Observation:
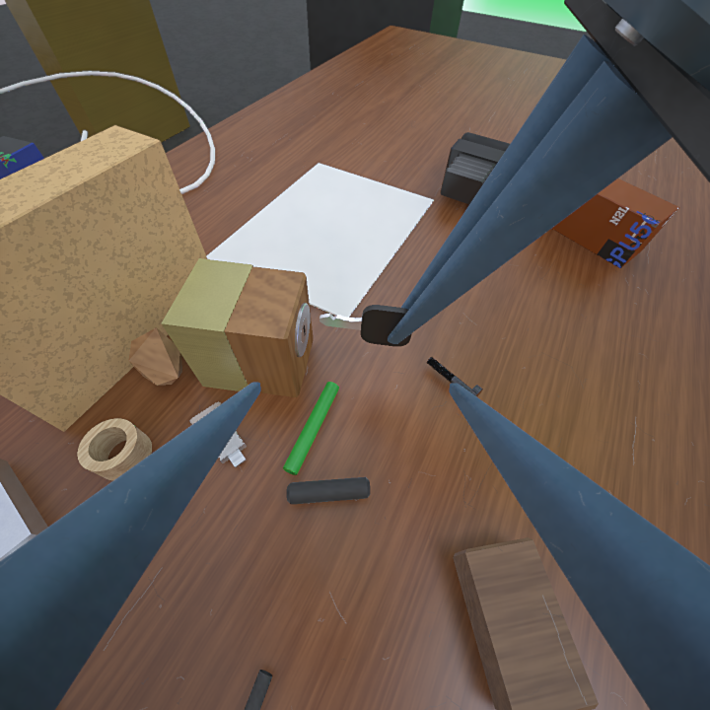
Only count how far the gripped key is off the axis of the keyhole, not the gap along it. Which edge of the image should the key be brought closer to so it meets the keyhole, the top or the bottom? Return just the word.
bottom
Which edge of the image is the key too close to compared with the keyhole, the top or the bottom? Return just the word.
top
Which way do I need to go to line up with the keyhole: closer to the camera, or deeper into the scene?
Deeper into the scene.
